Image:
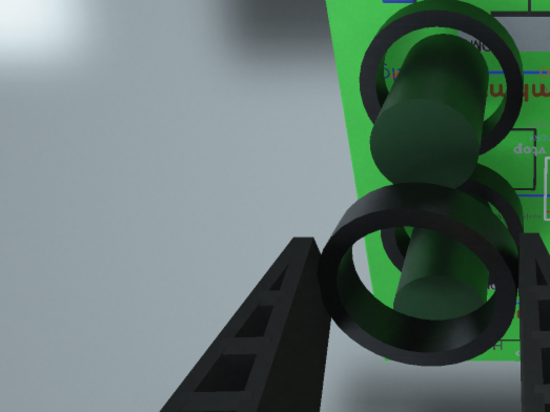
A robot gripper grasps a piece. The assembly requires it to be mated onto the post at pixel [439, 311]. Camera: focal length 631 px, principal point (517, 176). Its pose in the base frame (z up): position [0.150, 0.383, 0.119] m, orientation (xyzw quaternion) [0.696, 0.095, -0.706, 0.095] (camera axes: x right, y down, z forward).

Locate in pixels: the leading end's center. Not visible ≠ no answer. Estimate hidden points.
(426, 262)
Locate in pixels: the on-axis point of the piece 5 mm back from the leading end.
(420, 281)
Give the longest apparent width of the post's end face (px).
93
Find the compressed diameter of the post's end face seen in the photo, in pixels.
68
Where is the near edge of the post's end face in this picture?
(446, 276)
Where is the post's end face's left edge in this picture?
(393, 303)
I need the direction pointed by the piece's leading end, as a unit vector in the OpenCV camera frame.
[0.08, -0.49, 0.87]
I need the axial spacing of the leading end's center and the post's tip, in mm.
6.2
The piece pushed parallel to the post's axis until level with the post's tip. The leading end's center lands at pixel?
(431, 241)
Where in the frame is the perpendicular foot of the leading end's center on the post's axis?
(435, 334)
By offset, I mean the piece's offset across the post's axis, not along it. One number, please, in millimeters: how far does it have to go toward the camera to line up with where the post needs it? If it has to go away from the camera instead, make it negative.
-16.6 mm
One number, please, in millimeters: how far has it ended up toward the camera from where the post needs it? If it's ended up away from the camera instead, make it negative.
+16.6 mm
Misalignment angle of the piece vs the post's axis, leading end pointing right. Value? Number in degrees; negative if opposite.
4.1
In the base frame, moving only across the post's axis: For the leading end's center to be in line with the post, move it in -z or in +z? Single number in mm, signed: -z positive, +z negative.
0.3
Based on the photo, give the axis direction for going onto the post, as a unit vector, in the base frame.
[-0.96, 0.27, 0.00]
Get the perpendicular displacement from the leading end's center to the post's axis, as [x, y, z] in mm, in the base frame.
[-4.5, -16.5, -0.3]
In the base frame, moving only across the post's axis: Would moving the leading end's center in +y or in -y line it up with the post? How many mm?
16.5 mm -y
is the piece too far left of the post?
yes
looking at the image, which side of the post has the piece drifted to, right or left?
left
